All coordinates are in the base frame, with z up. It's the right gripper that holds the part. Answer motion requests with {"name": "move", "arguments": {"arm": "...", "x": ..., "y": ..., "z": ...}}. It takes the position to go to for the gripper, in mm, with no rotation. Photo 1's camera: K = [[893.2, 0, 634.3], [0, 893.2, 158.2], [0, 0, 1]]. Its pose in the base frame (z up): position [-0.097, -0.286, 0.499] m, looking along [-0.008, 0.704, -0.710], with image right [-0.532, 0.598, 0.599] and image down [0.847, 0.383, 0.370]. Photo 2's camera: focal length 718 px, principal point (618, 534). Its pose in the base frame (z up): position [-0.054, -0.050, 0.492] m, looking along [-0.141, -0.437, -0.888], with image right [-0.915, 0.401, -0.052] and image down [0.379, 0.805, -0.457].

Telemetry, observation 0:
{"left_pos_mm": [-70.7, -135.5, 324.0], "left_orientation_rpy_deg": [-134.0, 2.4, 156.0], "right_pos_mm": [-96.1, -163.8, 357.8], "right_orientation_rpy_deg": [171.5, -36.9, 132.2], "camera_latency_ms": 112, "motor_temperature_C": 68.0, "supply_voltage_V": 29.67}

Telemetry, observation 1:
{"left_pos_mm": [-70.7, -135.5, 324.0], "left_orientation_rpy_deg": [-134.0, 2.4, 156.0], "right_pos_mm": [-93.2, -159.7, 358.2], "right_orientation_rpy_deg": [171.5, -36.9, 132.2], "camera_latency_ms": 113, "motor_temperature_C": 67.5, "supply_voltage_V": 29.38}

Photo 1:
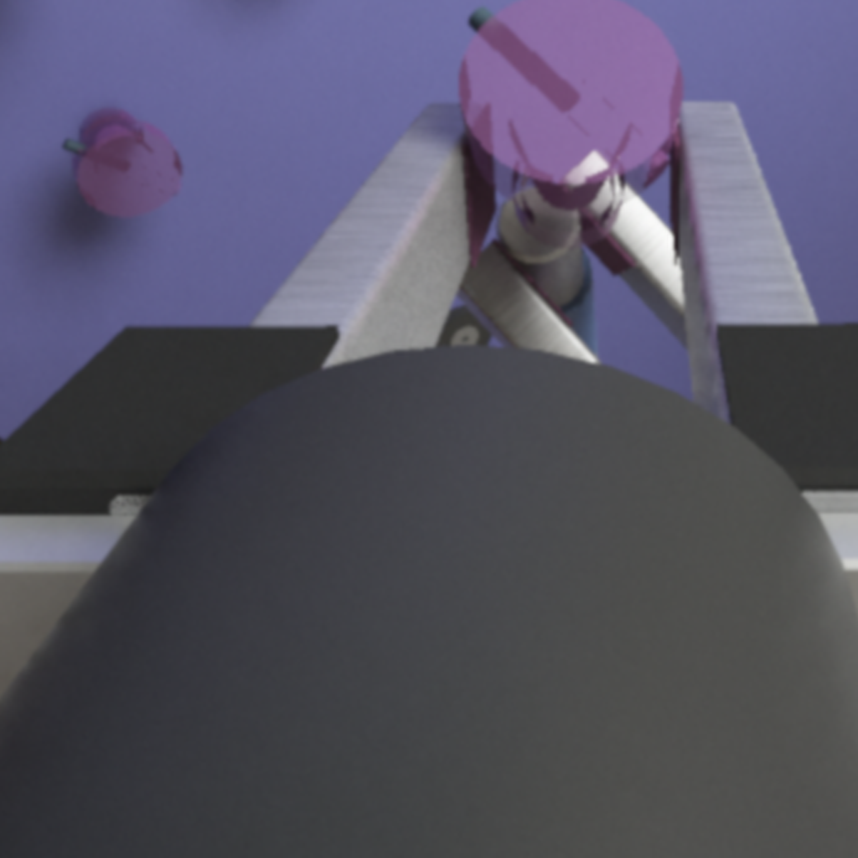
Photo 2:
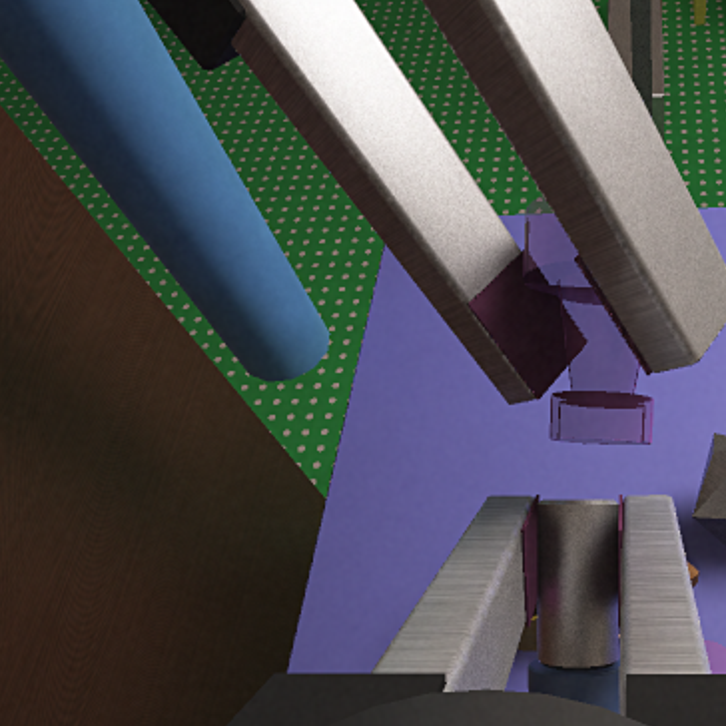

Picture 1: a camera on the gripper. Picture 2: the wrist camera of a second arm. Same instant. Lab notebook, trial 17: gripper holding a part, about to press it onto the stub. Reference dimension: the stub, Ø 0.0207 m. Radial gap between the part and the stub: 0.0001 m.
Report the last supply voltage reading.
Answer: 29.38 V
